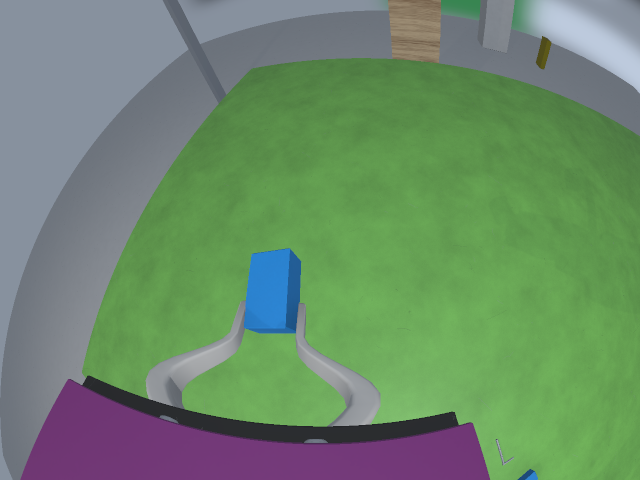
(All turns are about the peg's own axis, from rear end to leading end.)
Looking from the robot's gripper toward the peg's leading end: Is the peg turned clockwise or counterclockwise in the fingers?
counterclockwise
